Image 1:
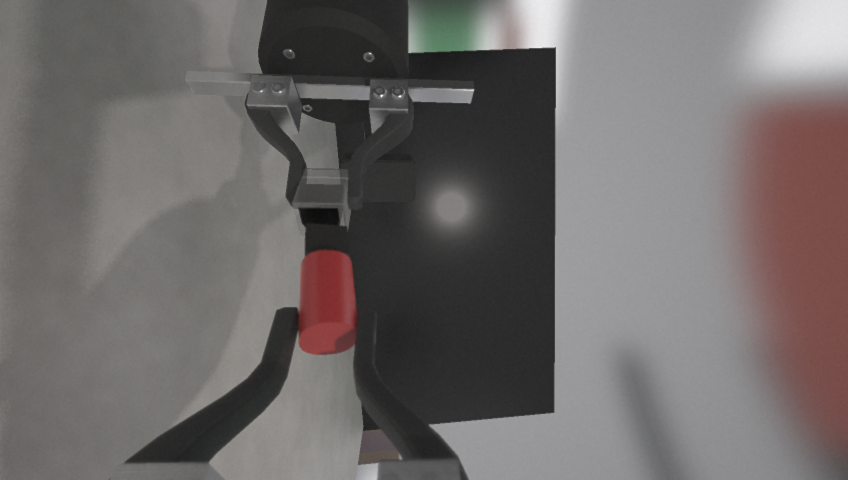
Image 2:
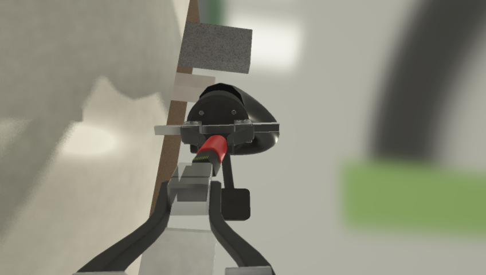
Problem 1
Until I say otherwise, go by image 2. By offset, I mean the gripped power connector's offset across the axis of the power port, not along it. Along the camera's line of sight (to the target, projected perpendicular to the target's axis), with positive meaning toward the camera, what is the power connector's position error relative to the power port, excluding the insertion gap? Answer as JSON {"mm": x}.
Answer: {"mm": 0.9}
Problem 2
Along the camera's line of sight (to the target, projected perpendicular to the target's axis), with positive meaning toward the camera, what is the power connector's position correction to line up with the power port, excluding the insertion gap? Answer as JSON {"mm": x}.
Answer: {"mm": -0.9}
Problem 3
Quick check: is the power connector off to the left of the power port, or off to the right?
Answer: It's off to the right.
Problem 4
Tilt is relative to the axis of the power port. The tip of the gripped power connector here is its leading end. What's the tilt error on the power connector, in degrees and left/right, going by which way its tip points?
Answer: 10° left
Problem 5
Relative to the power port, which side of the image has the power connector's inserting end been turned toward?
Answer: Left
